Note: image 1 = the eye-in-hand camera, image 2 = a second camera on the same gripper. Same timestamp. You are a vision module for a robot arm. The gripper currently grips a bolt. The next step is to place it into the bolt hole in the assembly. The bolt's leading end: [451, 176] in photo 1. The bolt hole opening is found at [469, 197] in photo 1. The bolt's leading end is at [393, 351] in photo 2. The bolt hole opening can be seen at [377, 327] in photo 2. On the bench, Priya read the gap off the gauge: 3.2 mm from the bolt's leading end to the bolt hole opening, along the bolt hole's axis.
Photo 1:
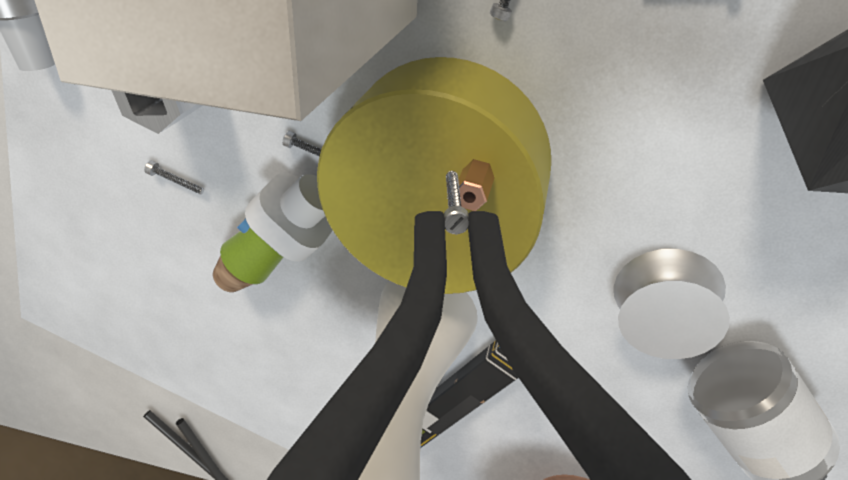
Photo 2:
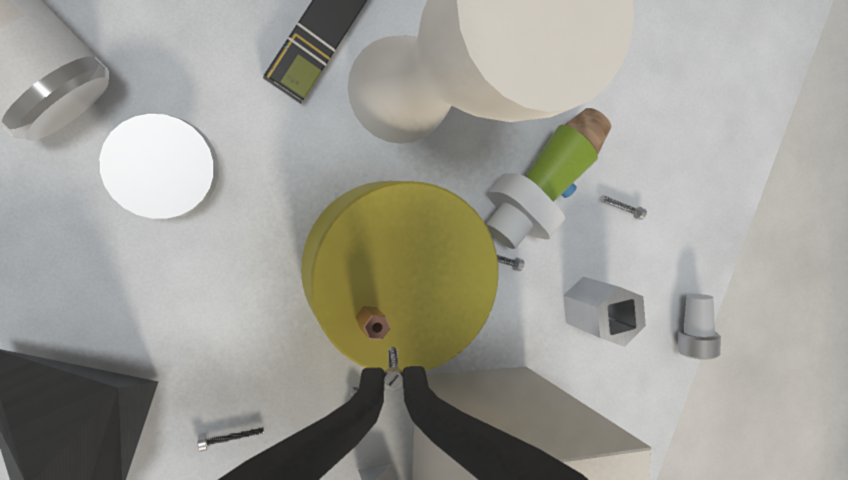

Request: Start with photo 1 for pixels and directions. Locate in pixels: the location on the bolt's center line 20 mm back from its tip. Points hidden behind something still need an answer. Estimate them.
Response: [455, 216]
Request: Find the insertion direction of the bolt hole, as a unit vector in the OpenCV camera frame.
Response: [0.25, -0.55, 0.80]
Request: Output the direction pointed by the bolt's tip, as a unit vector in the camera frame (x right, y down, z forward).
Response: [0.00, -0.53, 0.85]
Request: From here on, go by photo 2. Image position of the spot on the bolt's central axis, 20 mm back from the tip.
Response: [393, 375]
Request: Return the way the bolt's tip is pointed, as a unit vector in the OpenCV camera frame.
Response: [-0.06, -0.16, 0.99]
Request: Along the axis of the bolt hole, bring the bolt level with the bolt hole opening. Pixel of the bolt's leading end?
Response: [390, 348]
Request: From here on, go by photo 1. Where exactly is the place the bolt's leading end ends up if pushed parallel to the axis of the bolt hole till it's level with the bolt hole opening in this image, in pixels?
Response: [454, 170]
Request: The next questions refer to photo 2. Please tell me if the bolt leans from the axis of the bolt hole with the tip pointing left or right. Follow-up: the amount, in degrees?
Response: right, 14.8°
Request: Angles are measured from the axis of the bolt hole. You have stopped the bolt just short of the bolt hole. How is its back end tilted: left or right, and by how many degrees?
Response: Left, 14.8°
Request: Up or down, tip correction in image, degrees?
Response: Down 2.9°
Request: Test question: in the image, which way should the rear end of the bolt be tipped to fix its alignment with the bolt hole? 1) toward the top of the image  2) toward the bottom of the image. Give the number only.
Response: 1
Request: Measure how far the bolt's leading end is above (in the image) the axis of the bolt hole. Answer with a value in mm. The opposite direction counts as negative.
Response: -7
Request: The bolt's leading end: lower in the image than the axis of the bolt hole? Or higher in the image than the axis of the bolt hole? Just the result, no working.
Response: lower
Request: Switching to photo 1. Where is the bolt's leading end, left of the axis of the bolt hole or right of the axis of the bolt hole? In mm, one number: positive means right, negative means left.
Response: -6
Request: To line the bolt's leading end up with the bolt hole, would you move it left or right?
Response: right
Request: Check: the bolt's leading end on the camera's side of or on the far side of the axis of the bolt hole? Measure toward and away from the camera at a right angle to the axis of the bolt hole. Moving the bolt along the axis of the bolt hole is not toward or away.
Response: camera's side
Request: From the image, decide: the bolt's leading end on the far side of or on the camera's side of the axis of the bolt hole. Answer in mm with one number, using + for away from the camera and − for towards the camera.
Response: -6
